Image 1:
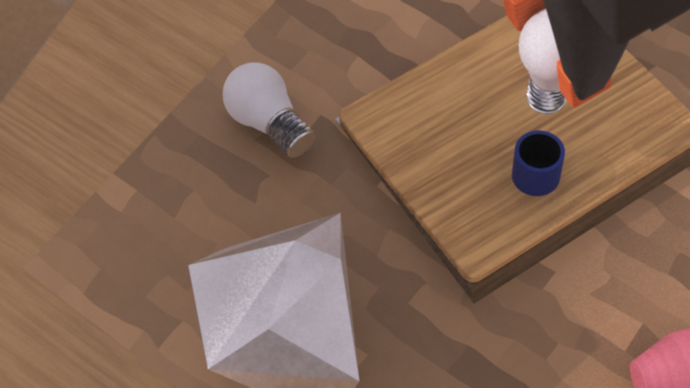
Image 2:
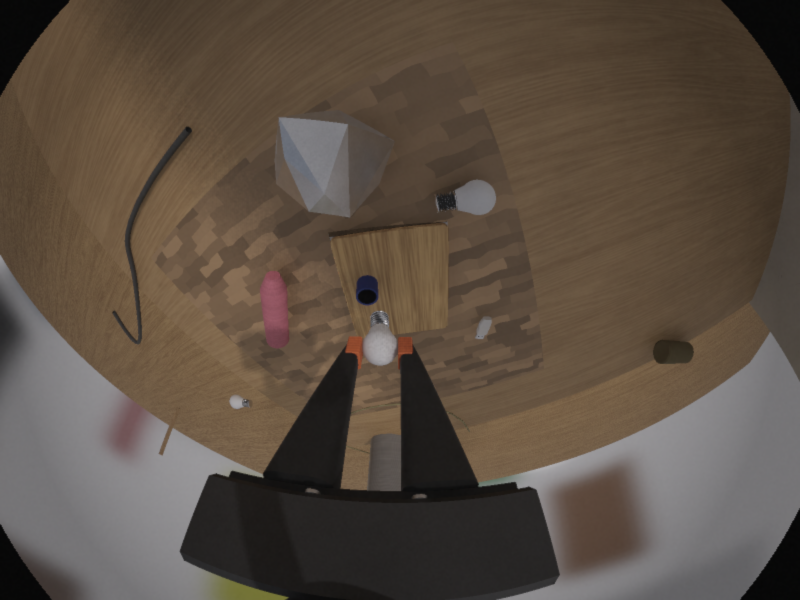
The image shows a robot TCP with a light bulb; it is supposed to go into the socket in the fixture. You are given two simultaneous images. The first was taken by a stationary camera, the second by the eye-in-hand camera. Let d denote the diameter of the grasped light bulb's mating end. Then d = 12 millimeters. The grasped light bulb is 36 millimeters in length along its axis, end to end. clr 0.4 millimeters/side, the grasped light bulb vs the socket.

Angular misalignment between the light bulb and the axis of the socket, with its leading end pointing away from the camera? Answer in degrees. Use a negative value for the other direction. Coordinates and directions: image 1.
-1
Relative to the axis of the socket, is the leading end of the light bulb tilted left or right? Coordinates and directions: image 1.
left
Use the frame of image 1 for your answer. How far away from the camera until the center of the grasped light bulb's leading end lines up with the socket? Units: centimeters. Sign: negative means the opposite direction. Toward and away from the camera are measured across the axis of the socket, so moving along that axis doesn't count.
-0.9
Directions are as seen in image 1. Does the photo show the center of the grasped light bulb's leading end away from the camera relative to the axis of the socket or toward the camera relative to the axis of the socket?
away
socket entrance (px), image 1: (539, 150)
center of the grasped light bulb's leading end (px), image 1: (545, 98)
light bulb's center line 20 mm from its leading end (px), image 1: (554, 57)
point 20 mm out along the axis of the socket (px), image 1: (545, 113)
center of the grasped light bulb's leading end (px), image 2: (379, 316)
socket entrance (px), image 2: (367, 296)
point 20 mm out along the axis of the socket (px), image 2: (366, 317)
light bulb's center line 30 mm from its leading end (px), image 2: (380, 353)
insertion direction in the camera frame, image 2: [-0.07, -0.67, 0.74]
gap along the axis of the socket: 1.4 cm
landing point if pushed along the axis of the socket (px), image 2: (378, 302)
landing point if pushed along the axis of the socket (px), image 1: (541, 125)
